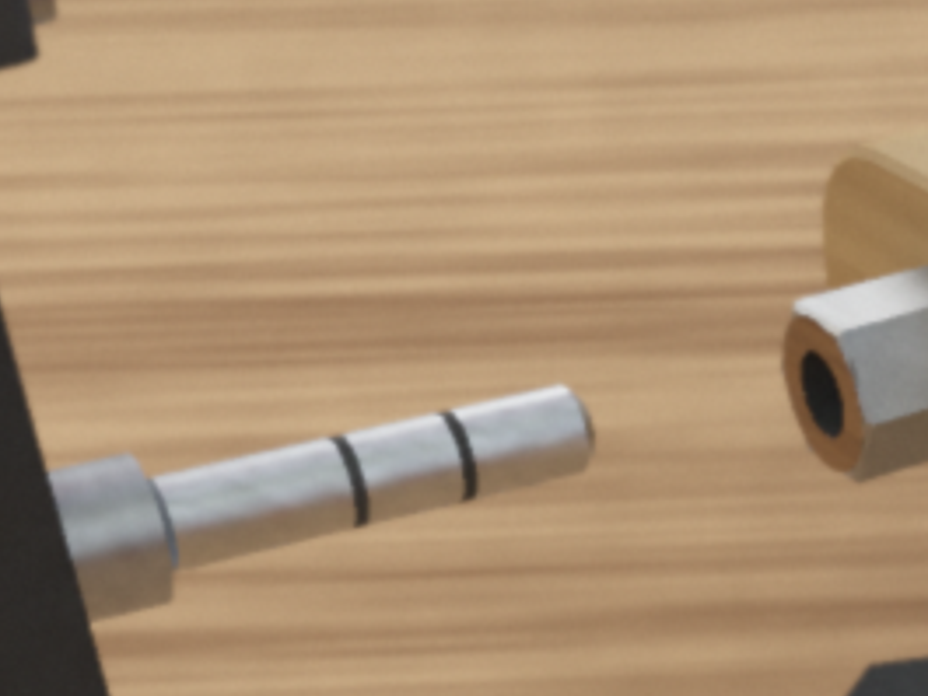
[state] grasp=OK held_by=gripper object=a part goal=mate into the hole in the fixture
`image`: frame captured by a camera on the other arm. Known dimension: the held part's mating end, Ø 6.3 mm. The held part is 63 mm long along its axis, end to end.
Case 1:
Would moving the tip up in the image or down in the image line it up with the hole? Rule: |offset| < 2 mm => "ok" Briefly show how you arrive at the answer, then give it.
Tip at (582, 426), hole at (822, 394)
Gap along the axis ≈ 18.0 mm
Pushed straight in, it lands at (810, 361)
Its miss has a component of 34.3 px up in the image
Scale that way ≈ 13.68 px/mm
Offset = 34.3 / 13.68 = 2.5 mm
=> Down

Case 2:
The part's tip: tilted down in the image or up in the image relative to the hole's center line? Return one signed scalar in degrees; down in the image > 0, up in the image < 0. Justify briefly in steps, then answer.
Tip at (582, 426)
30 mm back along its center line: (147, 529)
If it were straight, that would be at (154, 549)
The difference has a component of 21.0 px up in the image
At about 15.57 px/mm, that's 21.0 / 15.57 = 1.3 mm
Its back end leans asin(1.3 / 30) = 2° that way, so its tip points down in the image
=> 2

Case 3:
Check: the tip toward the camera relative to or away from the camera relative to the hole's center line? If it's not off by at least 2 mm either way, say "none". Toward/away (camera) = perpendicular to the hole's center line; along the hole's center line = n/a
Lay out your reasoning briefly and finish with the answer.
Tip at (582, 426), hole at (822, 394)
Gap along the axis ≈ 18.0 mm
Pushed straight in, it lands at (810, 361)
Its miss has a component of 2.4 px away from the camera
Scale that way ≈ 5.55 px/mm
Offset = 2.4 / 5.55 = 0.4 mm
=> none
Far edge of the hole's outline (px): (804, 399)
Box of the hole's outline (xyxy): [800, 349, 845, 438]
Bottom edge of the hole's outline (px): (835, 438)
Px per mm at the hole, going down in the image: 13.7
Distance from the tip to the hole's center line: 2.5 mm
